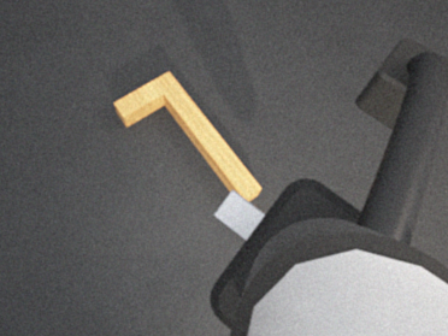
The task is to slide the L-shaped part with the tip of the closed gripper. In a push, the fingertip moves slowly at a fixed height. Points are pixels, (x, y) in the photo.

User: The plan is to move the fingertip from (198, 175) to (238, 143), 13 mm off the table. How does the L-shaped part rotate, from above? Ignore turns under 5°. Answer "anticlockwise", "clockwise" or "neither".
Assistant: anticlockwise
